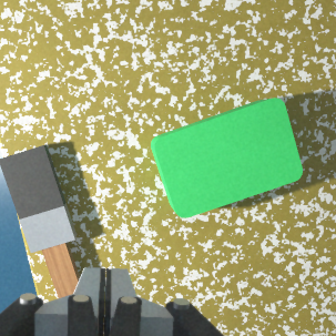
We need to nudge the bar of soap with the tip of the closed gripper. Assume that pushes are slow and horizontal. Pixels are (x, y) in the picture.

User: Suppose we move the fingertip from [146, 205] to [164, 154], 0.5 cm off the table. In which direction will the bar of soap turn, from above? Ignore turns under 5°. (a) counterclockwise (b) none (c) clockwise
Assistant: c
